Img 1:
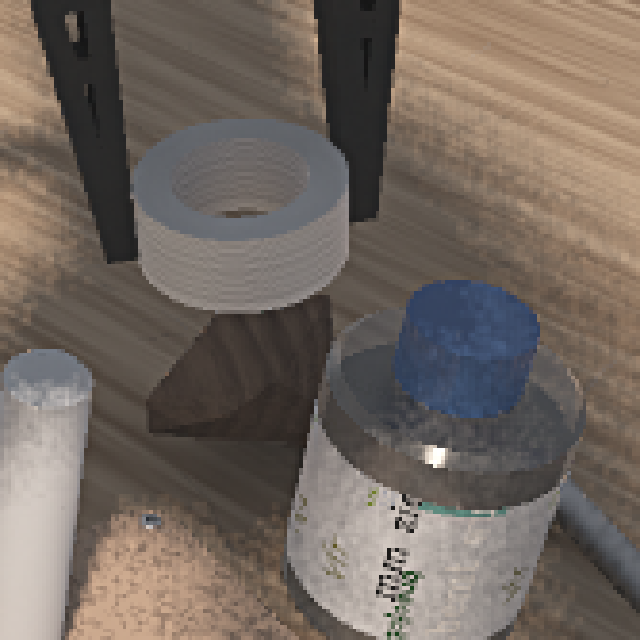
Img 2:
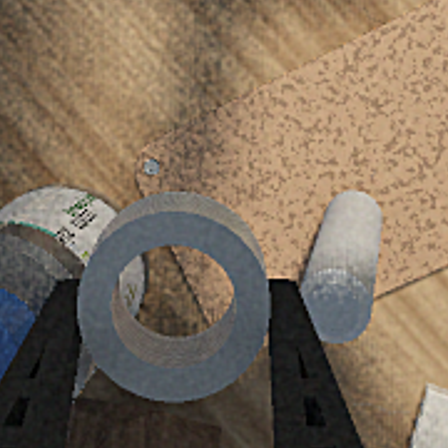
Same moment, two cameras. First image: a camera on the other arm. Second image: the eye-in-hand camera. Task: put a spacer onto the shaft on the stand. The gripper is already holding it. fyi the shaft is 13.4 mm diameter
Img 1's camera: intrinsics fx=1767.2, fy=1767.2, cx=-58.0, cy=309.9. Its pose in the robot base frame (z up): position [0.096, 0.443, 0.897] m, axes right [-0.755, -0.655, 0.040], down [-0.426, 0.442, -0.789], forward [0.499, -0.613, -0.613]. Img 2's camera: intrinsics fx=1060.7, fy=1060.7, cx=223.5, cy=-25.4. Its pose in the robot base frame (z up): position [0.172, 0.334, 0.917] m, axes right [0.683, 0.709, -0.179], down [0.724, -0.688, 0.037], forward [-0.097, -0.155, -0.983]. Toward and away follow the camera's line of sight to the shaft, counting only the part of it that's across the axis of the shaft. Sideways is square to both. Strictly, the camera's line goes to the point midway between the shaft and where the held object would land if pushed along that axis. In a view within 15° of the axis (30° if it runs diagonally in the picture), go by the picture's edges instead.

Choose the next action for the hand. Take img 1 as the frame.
Swing the spacer's tail end 10.0° to the right and 2.5° further from the camera, pivoting on its leading end. Shift the spacer 24 mm to the left and 8 mm further from the camera. Then push it straight on.
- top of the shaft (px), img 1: [48, 368]
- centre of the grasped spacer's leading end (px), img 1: [242, 248]
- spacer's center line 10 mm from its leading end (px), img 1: [239, 186]
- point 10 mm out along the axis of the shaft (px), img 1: [54, 314]
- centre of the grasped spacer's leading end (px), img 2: [177, 279]
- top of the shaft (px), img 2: [333, 310]
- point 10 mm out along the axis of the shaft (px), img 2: [328, 330]
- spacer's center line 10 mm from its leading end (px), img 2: [174, 303]
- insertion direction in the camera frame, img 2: [0.18, -0.04, 0.98]
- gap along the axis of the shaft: 32 mm
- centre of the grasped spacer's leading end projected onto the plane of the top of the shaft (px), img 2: [216, 224]
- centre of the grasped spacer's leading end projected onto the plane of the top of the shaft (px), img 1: [210, 429]
